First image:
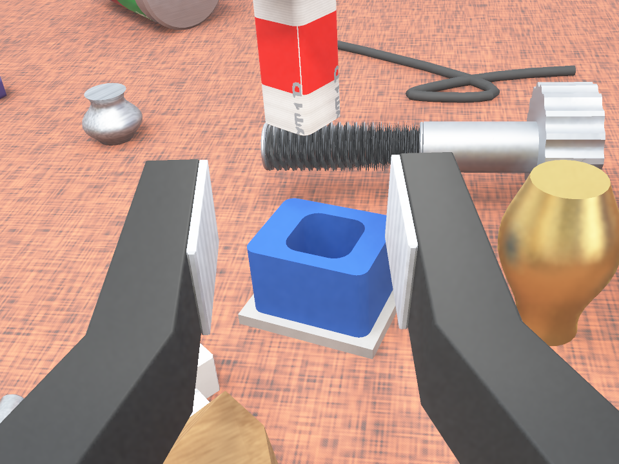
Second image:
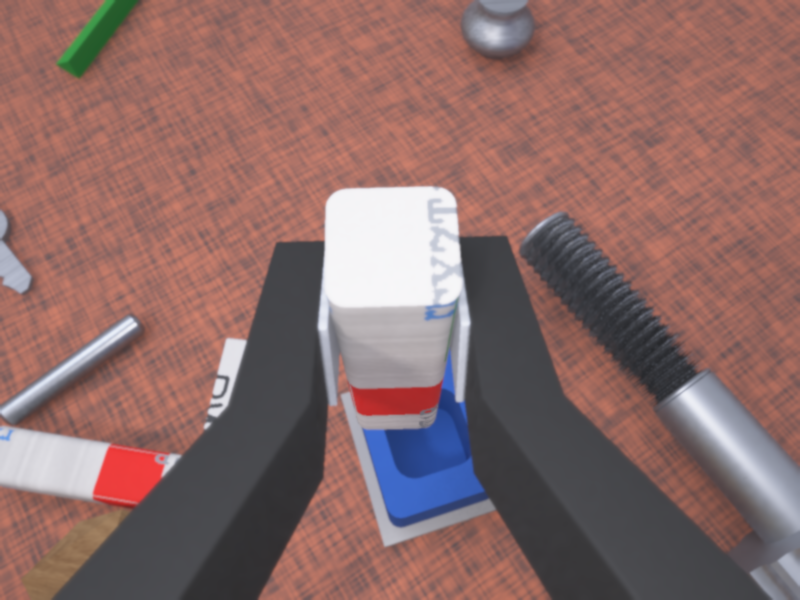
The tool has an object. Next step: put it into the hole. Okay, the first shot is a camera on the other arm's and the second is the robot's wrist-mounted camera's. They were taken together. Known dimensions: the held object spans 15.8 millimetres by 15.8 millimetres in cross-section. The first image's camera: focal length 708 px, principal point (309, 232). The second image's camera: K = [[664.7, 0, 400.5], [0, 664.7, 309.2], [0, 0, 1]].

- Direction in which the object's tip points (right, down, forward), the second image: [0.00, 0.39, 0.92]
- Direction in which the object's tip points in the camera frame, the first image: [0.06, 0.81, 0.58]
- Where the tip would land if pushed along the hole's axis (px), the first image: (313, 249)
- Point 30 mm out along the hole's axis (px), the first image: (320, 150)

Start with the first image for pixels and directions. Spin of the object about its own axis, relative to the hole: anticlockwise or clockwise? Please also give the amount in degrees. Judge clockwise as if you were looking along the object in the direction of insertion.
16° clockwise
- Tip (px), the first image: (302, 118)
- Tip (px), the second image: (395, 390)
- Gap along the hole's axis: 43.8 mm
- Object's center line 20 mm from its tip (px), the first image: (297, 46)
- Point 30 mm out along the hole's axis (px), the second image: (432, 400)
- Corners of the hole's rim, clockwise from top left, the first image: (308, 210), (369, 222), (344, 261), (279, 247)
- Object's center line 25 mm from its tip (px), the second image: (394, 348)

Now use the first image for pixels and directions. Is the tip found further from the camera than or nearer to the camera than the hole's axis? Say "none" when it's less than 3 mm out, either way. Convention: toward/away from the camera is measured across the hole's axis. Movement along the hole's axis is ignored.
Nearer

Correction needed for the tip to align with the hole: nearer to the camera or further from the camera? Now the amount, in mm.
7.1 mm further
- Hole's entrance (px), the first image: (325, 234)
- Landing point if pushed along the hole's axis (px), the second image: (396, 438)
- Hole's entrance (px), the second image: (427, 432)
